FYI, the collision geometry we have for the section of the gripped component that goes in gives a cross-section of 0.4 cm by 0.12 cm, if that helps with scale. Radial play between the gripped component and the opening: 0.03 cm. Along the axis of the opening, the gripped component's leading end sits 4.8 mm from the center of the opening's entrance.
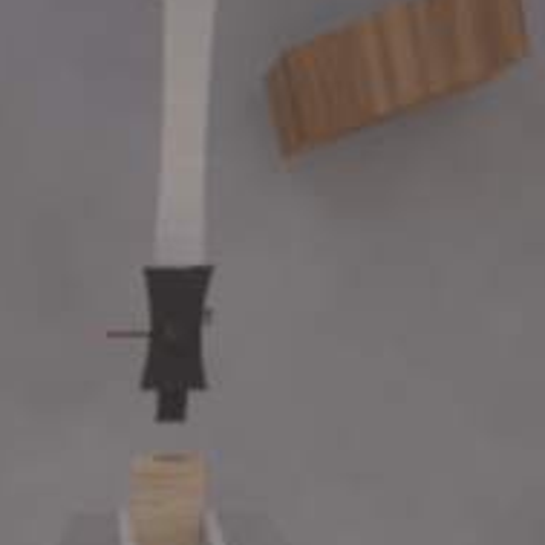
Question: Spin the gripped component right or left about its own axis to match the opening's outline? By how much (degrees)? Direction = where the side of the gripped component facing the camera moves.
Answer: Hard to tell from this view: somewhere between 11 degrees left and 34 degrees right. I'd look again from closer, or from another side.
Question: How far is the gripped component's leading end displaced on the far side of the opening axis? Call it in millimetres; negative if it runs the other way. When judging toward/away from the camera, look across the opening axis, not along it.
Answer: 0.0
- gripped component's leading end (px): (170, 422)
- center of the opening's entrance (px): (169, 458)
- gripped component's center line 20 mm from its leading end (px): (177, 261)
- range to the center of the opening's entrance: 11.1 cm
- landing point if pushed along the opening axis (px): (169, 458)
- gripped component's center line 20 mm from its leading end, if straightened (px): (177, 261)
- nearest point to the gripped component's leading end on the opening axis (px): (170, 422)
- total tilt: 0 degrees
